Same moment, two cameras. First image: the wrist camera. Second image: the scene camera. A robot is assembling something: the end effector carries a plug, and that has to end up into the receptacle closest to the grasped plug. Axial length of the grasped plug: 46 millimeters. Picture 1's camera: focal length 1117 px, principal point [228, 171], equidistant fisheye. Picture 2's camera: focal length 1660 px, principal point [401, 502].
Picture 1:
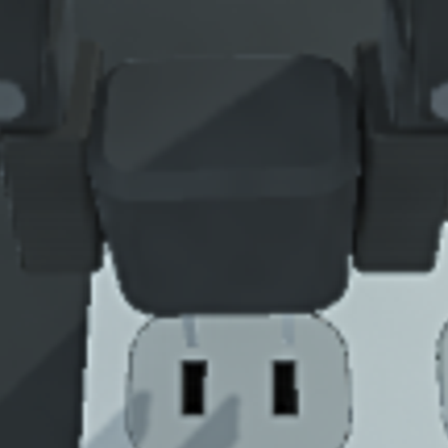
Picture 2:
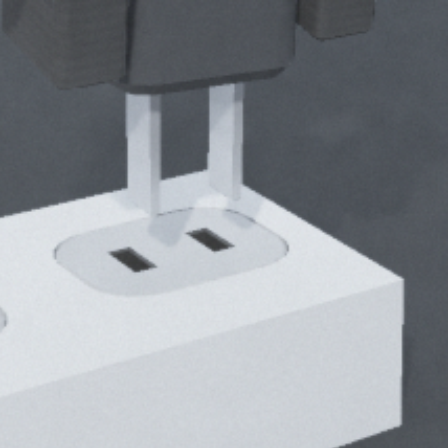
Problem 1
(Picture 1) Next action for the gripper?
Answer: Tilt the plug's tail end 3° right, pivoting on its lower end. Shift the plug 5.1 mm toward the camera. Then push it straight in.
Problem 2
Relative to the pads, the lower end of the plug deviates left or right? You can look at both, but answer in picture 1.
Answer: right
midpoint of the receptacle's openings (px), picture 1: [238, 388]
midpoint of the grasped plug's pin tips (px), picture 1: [240, 326]
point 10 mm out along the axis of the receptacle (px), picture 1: [239, 358]
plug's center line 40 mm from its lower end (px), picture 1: [224, 148]
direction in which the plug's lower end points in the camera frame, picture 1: [0.05, 0.57, 0.82]
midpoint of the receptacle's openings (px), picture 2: [171, 249]
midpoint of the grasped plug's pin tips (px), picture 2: [184, 201]
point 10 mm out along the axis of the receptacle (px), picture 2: [167, 183]
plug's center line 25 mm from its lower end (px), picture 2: [185, 19]
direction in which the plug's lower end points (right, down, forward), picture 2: [-0.07, 0.85, 0.52]
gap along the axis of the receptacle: 9.1 mm
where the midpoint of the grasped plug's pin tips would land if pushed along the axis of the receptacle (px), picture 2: [188, 261]
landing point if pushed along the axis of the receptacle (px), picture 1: [240, 355]
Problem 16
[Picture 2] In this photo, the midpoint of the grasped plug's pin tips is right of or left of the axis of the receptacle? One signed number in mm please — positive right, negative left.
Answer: 2.2
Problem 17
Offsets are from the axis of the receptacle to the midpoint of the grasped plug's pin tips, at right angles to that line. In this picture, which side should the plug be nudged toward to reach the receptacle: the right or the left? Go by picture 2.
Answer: It should be nudged toward the left.
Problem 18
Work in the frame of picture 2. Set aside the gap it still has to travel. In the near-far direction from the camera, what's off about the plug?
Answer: It's too near the camera.
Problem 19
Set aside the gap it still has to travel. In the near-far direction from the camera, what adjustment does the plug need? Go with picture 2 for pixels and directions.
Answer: Move it farther from the camera.
